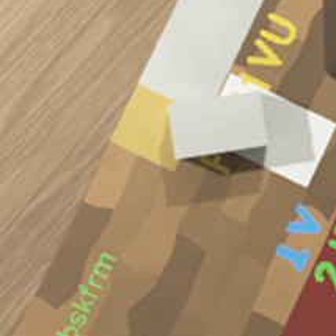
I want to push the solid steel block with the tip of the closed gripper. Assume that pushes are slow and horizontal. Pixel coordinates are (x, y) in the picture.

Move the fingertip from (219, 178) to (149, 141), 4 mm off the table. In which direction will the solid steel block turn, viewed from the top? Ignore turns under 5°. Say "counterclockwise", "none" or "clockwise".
clockwise
